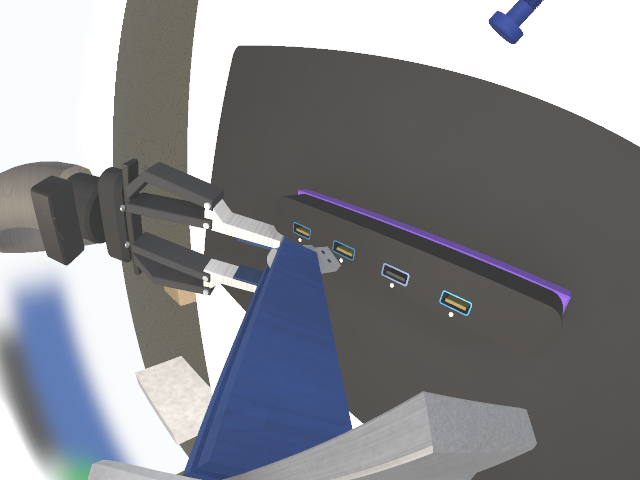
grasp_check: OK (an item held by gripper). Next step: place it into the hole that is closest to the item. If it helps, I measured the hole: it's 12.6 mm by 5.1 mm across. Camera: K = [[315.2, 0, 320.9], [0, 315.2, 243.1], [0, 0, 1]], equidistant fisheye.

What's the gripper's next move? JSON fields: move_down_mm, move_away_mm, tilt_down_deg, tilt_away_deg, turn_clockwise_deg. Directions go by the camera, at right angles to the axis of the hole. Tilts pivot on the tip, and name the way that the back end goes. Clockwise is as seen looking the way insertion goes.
{"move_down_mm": -2.3, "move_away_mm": -2.0, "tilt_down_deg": 7, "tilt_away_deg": 1, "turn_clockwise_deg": -26}
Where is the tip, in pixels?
(332, 258)
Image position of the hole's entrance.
(343, 250)
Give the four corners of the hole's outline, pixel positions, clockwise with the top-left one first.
(334, 240), (354, 250), (352, 259), (332, 250)
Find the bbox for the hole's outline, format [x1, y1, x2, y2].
[332, 240, 354, 259]
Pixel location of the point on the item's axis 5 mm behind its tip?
(324, 259)
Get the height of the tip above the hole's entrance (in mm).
7
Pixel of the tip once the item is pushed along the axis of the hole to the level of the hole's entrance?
(341, 255)
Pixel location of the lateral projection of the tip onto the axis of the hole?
(333, 253)
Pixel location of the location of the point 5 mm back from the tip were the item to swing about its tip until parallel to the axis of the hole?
(324, 261)
